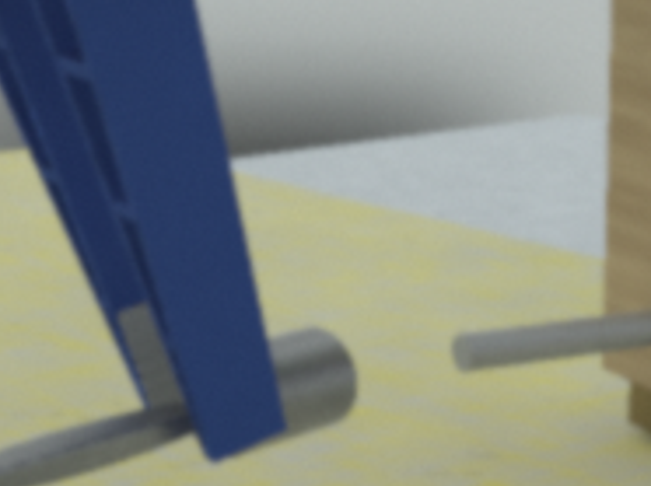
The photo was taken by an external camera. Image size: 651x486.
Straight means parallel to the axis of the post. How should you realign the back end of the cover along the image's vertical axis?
Tilt it up
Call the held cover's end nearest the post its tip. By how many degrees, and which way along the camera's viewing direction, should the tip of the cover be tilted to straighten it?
24.6° toward the camera
